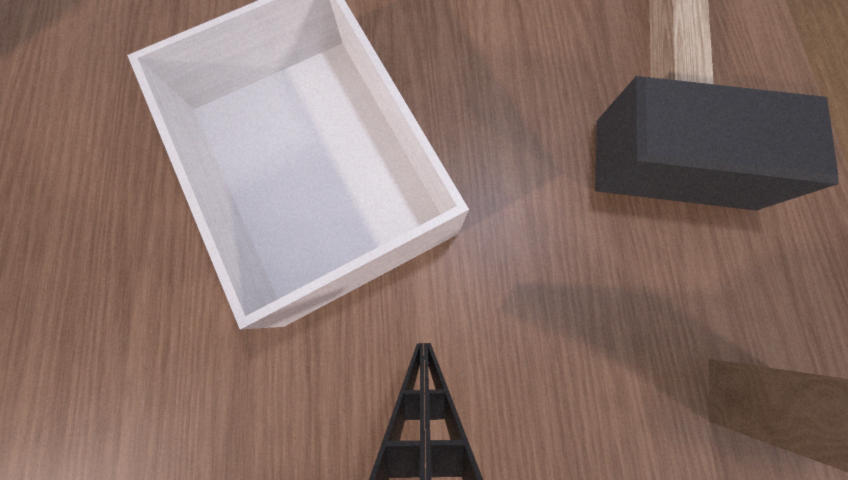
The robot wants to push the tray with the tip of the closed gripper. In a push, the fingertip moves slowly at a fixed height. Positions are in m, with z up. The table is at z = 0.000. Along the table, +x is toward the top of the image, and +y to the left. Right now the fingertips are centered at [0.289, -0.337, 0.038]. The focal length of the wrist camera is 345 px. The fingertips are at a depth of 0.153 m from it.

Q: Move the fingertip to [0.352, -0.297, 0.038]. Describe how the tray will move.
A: It slides along with almost no turn.

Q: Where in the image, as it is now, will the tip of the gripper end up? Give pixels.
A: [341, 214]

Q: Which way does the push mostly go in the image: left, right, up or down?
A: up

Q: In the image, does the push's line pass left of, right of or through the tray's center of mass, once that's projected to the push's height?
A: Through it

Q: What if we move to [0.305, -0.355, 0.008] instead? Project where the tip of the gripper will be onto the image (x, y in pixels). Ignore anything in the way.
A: [457, 316]

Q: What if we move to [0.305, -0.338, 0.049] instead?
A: [426, 315]

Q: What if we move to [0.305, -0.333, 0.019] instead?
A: [415, 314]

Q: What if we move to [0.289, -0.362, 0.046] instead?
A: [483, 354]

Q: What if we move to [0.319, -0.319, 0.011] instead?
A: [390, 289]

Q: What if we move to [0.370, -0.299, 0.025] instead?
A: [351, 190]
